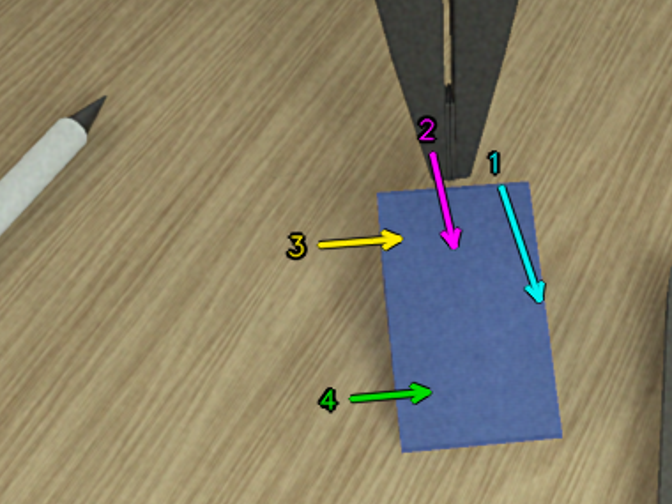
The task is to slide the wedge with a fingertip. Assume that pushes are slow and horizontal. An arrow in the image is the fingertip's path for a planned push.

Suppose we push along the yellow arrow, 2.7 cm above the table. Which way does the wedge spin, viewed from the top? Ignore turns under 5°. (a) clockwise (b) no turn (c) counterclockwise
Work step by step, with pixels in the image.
The push goes from [320, 245] to [398, 238].
In the image, it goes mostly right.
The center of mass is at [463, 302]. Projected to the push's height, it's at [463, 281].
The push's line passes above the center of mass.
Pushing right, above the center of mass, turns it clockwise.
Answer: a
